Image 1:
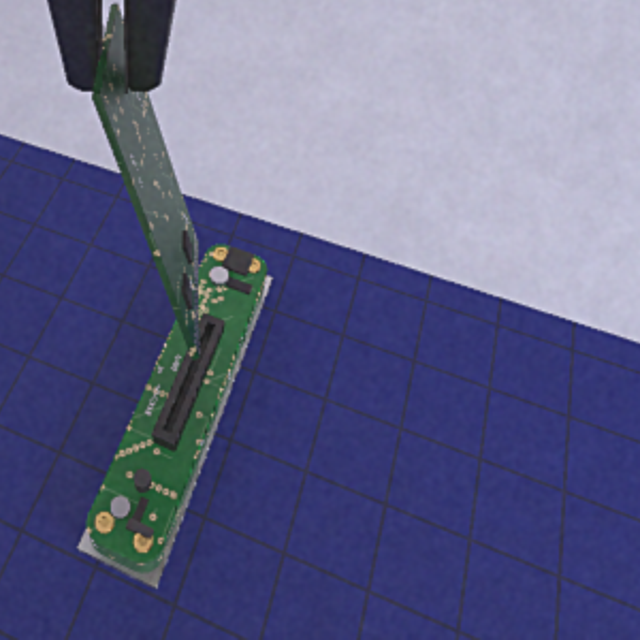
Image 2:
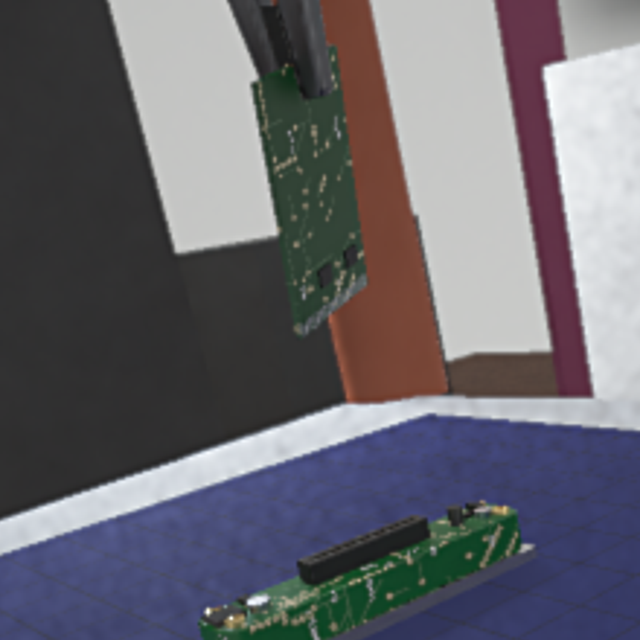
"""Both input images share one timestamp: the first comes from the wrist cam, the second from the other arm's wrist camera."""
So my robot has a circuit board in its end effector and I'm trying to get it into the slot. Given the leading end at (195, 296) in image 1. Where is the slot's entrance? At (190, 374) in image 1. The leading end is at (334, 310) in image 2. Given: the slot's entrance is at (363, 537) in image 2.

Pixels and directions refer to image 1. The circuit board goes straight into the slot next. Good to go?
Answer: Not yet. Swing the circuit board's top 16.5° right and 14.1° to the near side, pivoting on its leading end. Roll it 23.3° clockwise, as seen from its top. Shift the circuit board 9.9 mm to the far side. Then guide it straight in.
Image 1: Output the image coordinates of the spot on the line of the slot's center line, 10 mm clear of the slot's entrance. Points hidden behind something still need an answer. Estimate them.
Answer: (191, 360)
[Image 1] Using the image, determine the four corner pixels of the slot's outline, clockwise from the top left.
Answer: (208, 322), (214, 324), (170, 431), (163, 428)
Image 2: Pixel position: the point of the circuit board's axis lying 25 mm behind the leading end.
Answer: (321, 228)
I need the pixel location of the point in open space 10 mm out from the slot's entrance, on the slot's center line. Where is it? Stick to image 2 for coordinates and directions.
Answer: (356, 507)
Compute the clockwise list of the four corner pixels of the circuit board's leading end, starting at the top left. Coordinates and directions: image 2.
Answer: (296, 338), (363, 283), (368, 284), (301, 339)
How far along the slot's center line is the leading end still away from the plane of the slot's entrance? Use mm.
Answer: 67.8 mm
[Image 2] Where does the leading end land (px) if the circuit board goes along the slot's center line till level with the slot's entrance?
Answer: (382, 526)
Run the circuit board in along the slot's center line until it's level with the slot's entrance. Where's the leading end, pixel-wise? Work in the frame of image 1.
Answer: (189, 405)
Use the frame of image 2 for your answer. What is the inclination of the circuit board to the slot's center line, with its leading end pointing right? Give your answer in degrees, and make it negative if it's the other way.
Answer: -3.2
